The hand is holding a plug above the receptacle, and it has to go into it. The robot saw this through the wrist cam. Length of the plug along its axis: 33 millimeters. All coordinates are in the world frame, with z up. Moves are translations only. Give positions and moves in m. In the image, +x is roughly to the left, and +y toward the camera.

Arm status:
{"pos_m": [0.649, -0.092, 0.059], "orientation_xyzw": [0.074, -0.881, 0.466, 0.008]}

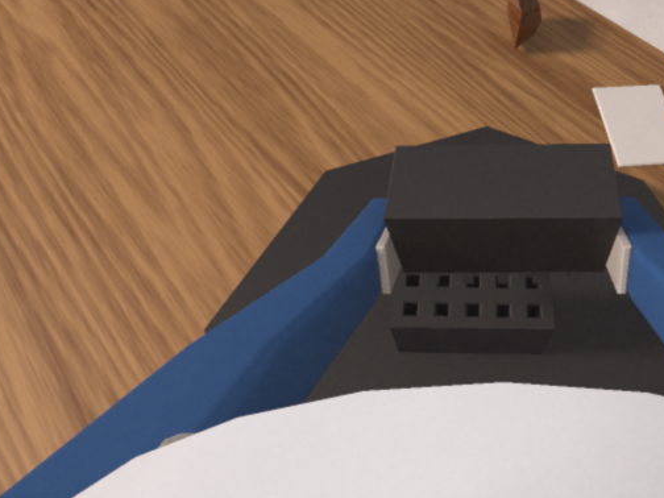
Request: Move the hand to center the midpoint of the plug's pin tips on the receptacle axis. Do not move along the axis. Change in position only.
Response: [0.006, 0.002, 0.000]
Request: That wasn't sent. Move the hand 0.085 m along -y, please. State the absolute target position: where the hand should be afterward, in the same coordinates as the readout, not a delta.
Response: [0.649, -0.177, 0.059]
